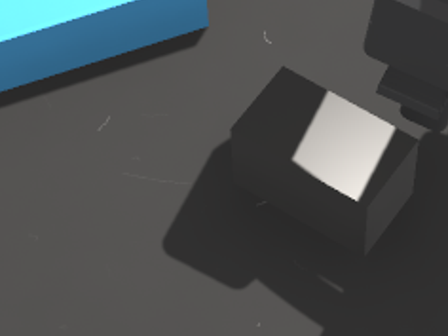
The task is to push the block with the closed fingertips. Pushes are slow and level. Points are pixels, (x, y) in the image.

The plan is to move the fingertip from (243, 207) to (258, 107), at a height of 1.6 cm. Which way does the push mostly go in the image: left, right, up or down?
up

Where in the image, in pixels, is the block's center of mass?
(323, 161)

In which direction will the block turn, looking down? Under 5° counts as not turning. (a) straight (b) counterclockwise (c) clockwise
c
